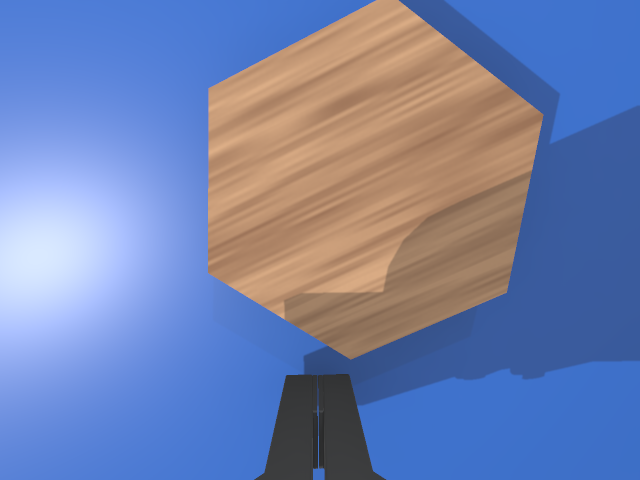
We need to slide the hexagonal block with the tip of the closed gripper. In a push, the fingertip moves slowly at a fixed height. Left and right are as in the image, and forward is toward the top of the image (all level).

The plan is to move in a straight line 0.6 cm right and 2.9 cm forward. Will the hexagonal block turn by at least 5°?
No.
